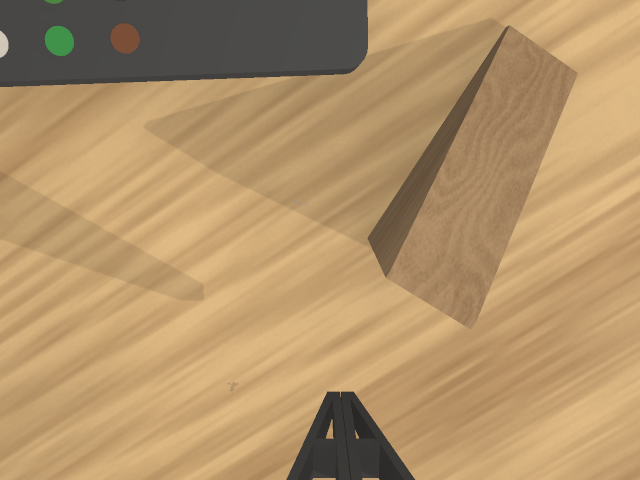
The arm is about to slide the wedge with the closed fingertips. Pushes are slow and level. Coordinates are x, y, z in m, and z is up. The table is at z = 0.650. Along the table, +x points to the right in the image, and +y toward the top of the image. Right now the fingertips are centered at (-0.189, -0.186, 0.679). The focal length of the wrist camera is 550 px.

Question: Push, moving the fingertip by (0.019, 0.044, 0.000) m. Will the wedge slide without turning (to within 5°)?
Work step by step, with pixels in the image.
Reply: The push goes from (340, 400) to (418, 233).
In the image, it goes mostly up.
The center of mass is at (460, 194). Projected to the push's height, it's at (475, 202).
The push's line passes left of the center of mass.
Pushing up, left of the center of mass, turns it clockwise.
Answer: No.

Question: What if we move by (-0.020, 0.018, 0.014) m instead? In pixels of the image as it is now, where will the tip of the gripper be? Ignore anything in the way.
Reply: (254, 361)

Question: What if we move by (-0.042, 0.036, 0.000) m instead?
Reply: (169, 265)

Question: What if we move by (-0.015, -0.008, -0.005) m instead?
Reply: (282, 417)
